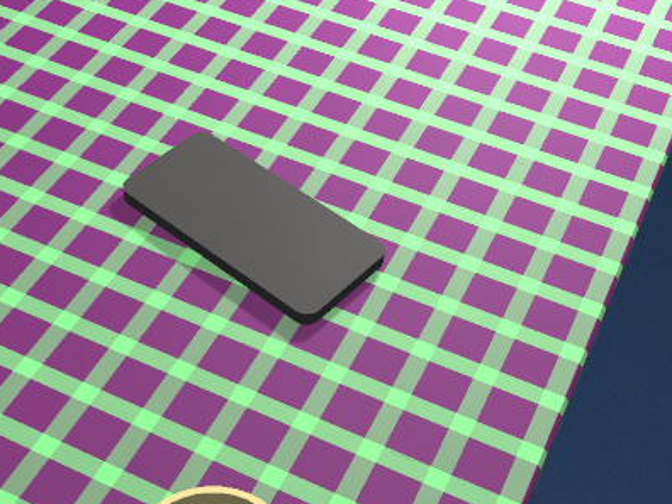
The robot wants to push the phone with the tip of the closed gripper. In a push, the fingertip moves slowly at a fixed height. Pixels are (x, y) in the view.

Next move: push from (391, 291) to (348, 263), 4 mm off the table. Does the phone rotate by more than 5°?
No.
